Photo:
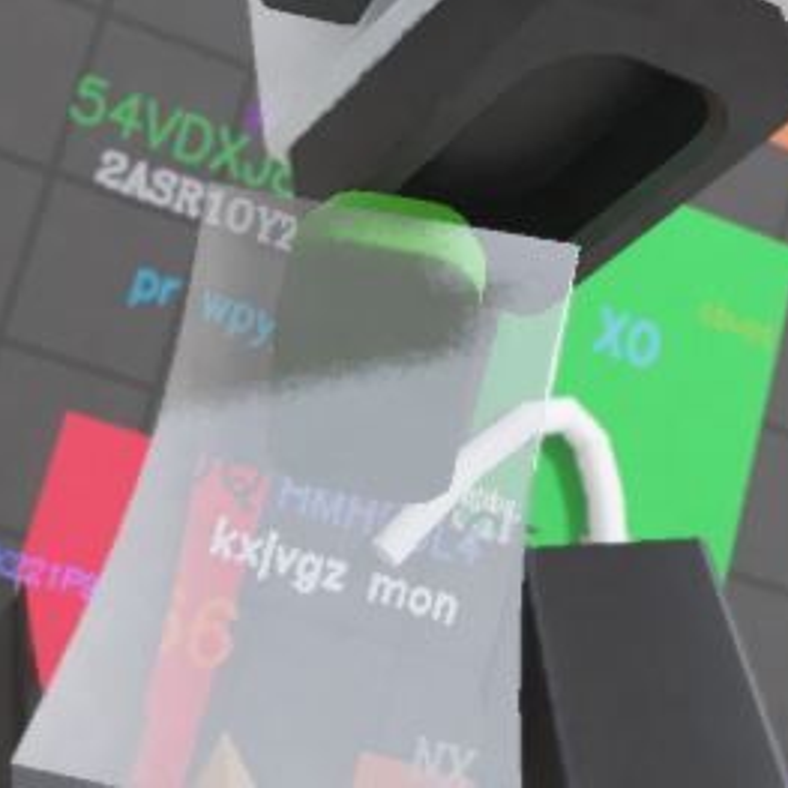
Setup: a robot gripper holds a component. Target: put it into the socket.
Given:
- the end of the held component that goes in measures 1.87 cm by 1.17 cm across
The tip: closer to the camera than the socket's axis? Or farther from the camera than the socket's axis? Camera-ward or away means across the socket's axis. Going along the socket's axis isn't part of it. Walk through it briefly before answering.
Tip at [388, 286], socket at [548, 175]
Gap along the axis ≈ 5.1 mm
Pushed straight in, it lands at [378, 220]
Its miss has a component of 12.9 px farther from the camera
Scale that way ≈ 8.99 px/mm
Offset = 12.9 / 8.99 = 1.4 mm
Answer: farther
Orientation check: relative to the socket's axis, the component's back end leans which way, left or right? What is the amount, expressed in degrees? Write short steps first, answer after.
Tip at [388, 286]
30 mm back along its center line: [304, 695]
If it were straight, that would be at [464, 763]
The difference has a component of 135.0 px left
At about 19.29 px/mm, that's 135.0 / 19.29 = 7.0 mm
Its back end leans asin(7.0 / 30) = 13° that way, so its tip points right
Answer: left, 13 degrees
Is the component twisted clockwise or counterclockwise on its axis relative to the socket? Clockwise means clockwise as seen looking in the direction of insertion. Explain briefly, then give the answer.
Across its tip, its midline runs from [314, 273] to [463, 299]
Matched to the socket, that would run from [328, 246] to [448, 324]
So it's rolled about 32° counterclockwise
Answer: counterclockwise
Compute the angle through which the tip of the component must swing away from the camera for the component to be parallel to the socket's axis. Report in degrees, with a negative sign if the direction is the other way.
-15
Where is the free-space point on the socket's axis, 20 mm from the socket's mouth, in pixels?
[616, 455]
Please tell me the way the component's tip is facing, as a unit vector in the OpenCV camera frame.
[0.22, -0.58, 0.78]
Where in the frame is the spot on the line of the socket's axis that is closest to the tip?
[564, 241]
